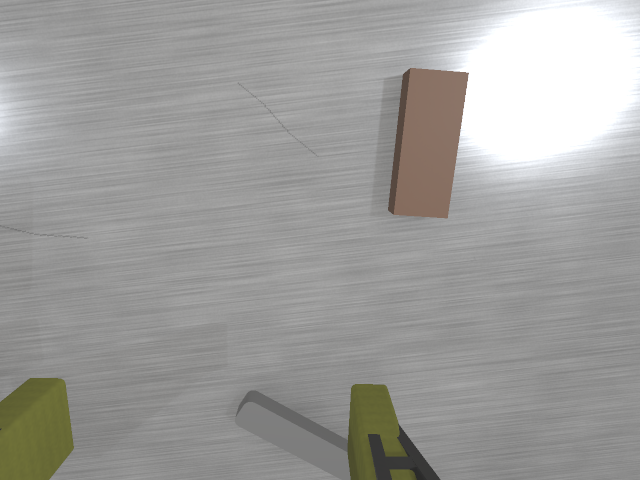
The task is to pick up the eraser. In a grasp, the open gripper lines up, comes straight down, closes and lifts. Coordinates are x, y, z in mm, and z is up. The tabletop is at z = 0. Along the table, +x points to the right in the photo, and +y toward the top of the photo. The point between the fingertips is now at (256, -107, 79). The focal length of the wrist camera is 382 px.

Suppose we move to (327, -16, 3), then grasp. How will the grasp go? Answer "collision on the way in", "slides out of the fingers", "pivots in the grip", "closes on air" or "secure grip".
secure grip

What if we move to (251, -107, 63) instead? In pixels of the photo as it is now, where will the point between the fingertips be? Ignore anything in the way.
(211, 378)

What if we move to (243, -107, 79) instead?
(157, 417)

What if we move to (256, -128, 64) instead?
(229, 446)

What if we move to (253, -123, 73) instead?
(211, 453)

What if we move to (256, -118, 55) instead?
(233, 395)
